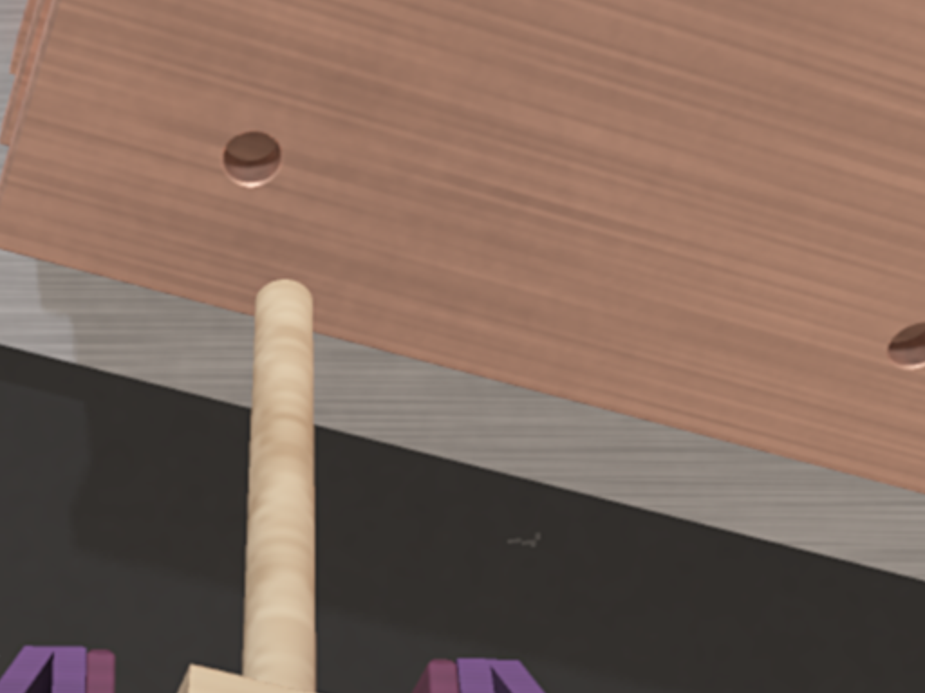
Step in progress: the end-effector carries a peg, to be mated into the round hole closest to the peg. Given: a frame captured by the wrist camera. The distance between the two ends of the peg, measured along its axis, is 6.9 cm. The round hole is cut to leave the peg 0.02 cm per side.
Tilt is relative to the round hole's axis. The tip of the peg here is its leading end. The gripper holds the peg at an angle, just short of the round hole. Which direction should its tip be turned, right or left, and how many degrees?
Left, 3 degrees

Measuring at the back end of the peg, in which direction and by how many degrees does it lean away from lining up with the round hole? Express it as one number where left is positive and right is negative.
+3°

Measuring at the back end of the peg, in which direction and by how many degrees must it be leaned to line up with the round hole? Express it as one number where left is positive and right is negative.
-3°

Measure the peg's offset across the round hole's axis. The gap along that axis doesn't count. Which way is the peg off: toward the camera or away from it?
Away from the camera, 5 mm.

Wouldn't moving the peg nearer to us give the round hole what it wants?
Yes

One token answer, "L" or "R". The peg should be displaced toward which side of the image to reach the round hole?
L
